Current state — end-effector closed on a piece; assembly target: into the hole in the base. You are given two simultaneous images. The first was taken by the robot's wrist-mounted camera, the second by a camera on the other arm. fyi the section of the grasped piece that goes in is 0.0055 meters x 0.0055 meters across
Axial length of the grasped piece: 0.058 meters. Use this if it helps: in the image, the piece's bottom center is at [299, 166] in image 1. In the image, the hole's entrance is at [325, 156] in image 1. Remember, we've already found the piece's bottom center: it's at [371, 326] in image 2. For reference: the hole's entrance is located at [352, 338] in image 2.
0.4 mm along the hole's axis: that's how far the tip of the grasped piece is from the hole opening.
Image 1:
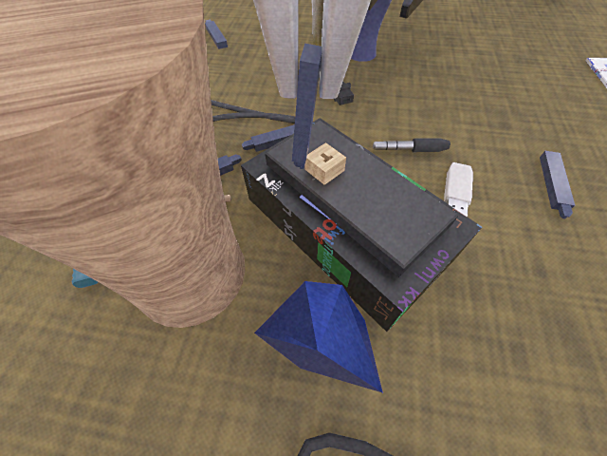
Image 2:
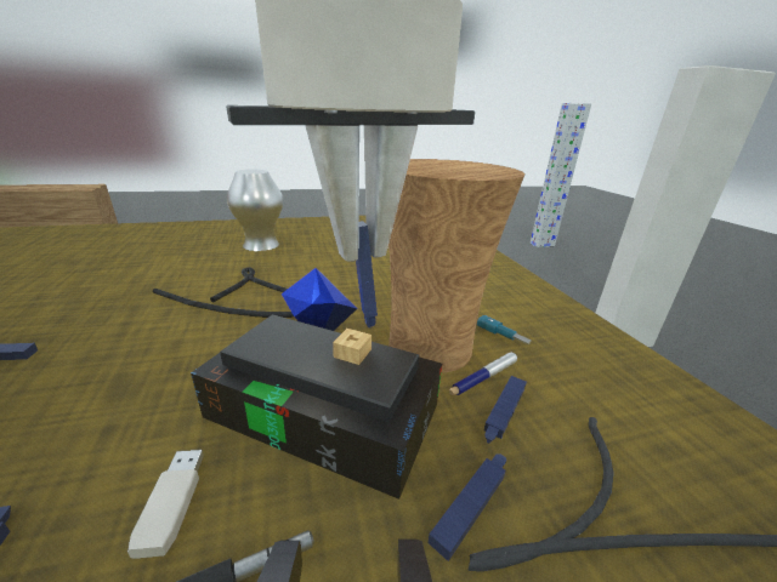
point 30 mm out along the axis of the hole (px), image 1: [328, 105]
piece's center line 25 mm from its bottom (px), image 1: [303, 128]
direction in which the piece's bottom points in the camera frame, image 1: [-0.09, 0.48, 0.87]
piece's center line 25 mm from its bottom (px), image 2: [366, 285]
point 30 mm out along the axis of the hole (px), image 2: [352, 287]
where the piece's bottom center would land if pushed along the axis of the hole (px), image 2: [371, 326]
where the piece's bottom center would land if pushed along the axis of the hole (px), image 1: [299, 166]
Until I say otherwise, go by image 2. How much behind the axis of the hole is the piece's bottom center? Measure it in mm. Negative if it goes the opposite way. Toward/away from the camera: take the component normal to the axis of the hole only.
12
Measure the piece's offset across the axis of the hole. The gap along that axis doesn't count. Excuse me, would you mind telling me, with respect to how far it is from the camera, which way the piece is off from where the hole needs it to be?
Too far from the camera
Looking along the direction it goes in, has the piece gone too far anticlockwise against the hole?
Yes
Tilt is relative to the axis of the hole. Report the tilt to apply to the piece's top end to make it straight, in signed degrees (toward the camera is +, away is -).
+2°
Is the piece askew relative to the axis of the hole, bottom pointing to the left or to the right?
right
